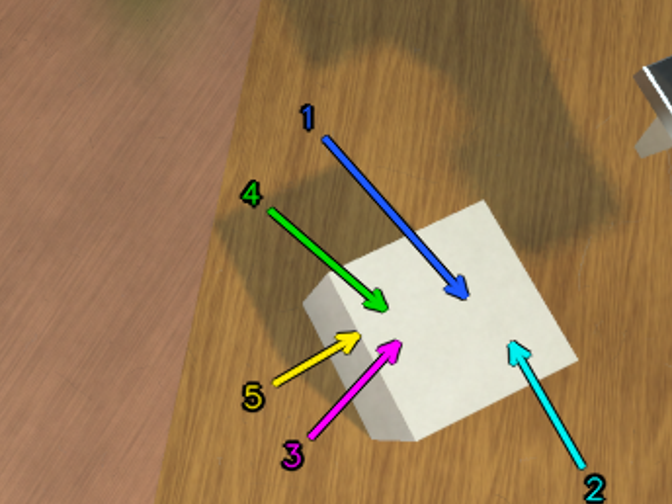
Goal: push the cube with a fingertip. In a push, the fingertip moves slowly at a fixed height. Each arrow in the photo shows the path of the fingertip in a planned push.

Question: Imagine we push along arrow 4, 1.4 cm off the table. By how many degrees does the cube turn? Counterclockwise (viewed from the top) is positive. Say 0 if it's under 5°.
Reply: 0
